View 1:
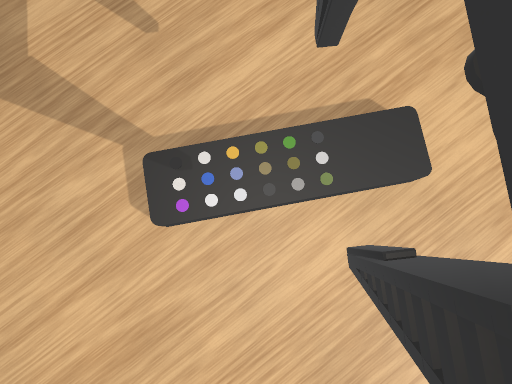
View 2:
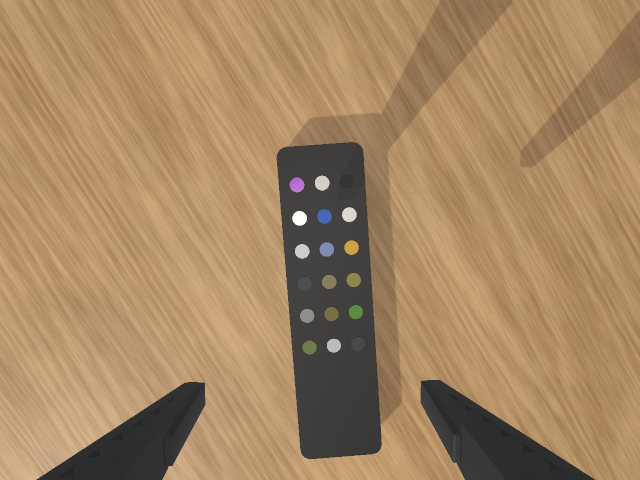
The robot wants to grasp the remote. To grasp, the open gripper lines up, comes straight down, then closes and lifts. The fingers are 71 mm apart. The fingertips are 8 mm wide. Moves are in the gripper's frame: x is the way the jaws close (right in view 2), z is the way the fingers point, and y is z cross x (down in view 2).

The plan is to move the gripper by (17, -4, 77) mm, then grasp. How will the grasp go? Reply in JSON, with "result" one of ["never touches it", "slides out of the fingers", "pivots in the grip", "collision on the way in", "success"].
{"result": "success"}

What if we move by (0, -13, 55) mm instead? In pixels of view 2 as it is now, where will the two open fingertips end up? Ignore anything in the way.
(236, 311) and (389, 311)
